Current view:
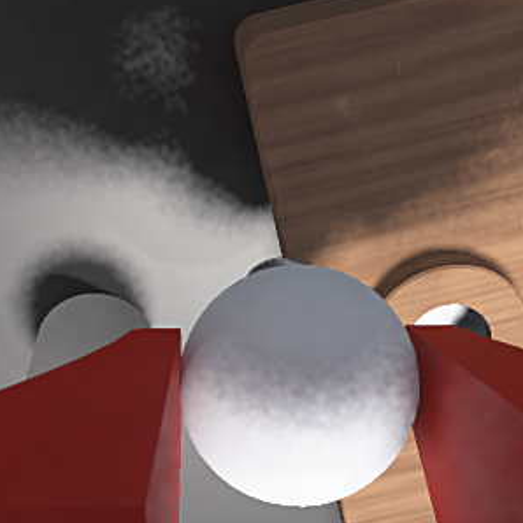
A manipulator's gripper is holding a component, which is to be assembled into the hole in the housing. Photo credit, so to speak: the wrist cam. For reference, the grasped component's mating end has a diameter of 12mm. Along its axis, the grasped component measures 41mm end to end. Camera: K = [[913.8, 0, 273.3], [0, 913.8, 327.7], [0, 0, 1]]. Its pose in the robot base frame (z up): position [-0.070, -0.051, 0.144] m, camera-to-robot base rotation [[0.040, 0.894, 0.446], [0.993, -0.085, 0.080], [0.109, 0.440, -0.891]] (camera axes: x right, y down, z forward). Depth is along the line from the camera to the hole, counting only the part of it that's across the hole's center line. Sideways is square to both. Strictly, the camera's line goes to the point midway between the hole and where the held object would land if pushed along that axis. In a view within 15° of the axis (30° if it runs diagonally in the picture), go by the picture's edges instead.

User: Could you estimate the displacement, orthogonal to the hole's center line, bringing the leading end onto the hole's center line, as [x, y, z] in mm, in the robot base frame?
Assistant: [11.5, 25.6, 0.0]
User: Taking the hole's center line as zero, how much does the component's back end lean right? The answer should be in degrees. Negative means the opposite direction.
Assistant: -1
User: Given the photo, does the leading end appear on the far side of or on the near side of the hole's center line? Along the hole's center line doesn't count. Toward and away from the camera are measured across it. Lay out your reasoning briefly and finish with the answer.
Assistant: Leading end at [280, 294], hole at [448, 344]
Gap along the axis ≈ 1.8 mm
Pushed straight in, it lands at [279, 289]
Its miss has a component of 121.1 px to the near side
Scale that way ≈ 5.95 px/mm
Offset = 121.1 / 5.95 = 20.4 mm
Final answer: Near side
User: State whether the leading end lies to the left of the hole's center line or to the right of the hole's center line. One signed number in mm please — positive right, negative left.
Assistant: -19.3
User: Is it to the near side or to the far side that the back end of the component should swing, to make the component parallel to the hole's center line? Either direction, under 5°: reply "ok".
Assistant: ok
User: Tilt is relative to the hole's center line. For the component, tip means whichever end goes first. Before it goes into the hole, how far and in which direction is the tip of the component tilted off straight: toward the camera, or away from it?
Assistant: 3° away from the camera
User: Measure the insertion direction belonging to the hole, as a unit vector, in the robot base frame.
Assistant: [0.00, 0.00, -1.00]
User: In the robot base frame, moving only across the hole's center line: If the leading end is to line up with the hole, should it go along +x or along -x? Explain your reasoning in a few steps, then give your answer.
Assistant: Move right ≈ 19.3 mm, along [-0.38, 0.92, 0.00]
Move to the far side ≈ 20.3 mm, along [0.92, 0.38, 0.00]
x: 19.3 × -0.38 + 20.3 × 0.92 = 11.3 mm
Final answer: +x
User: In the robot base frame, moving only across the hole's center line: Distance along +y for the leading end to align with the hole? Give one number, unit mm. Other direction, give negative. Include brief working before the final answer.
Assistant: Move right ≈ 19.3 mm, along [-0.38, 0.92, 0.00]
Move to the far side ≈ 20.3 mm, along [0.92, 0.38, 0.00]
y: 19.3 × 0.92 + 20.3 × 0.38 = 25.5 mm
Final answer: 25.5
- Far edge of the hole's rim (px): [463, 378]
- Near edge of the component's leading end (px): [263, 260]
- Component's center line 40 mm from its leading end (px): [309, 438]
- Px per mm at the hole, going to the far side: 5.6
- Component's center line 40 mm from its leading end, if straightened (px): [325, 452]
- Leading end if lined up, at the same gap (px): [452, 350]
